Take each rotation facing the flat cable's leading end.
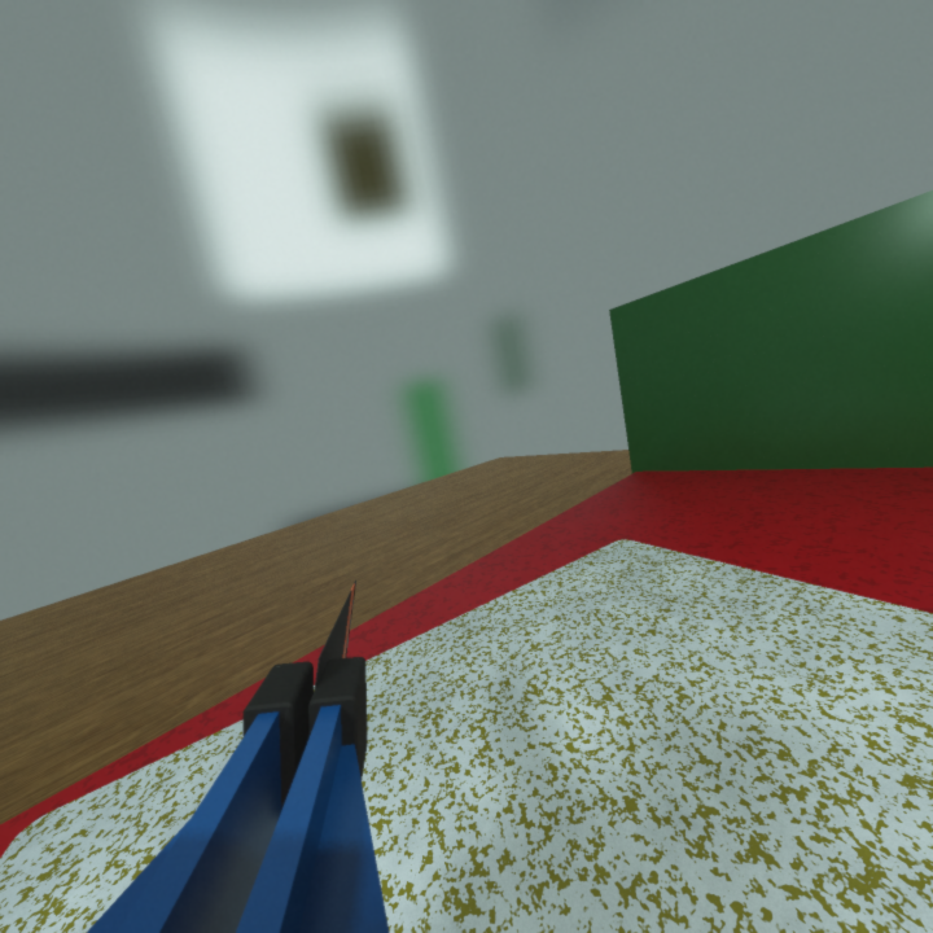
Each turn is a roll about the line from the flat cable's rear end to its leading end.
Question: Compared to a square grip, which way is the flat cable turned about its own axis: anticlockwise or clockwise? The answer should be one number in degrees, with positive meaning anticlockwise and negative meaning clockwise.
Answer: 9
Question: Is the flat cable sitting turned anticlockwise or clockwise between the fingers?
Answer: anticlockwise
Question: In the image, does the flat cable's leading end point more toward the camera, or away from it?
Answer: away
